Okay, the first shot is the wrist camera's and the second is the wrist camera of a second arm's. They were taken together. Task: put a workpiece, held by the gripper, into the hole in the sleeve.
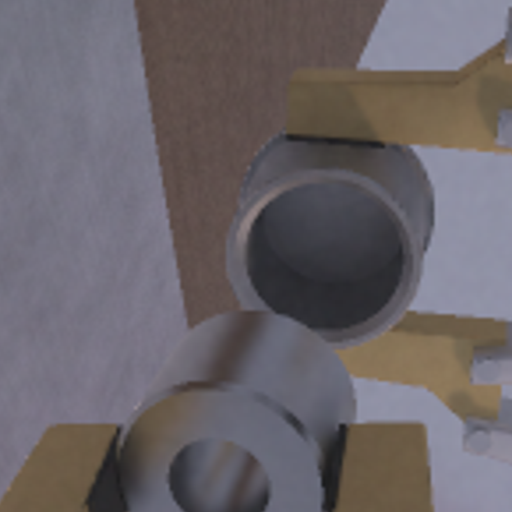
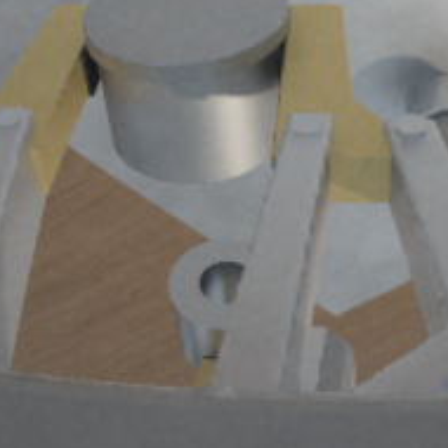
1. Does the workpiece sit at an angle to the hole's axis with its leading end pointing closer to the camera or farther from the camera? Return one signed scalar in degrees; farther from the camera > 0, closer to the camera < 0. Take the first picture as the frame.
1

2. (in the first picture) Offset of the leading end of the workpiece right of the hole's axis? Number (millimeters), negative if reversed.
-3.7

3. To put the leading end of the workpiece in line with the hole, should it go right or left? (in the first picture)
right
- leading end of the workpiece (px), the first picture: (258, 402)
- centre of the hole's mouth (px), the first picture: (322, 262)
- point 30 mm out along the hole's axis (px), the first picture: (302, 341)
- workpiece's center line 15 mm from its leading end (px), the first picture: (232, 456)
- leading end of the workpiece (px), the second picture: (226, 282)
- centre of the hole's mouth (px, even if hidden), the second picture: (199, 127)
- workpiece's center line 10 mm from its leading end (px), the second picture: (229, 307)
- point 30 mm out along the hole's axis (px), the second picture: (214, 238)
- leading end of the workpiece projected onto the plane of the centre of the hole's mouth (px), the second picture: (203, 115)
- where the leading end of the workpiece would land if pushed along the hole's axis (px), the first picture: (299, 261)
